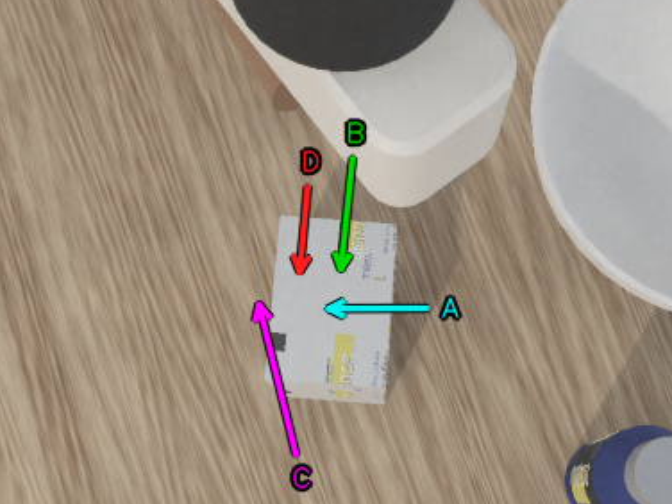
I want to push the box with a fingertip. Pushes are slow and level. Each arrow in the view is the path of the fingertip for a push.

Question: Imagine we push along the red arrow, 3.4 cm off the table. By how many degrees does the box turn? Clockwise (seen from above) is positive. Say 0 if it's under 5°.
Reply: -21
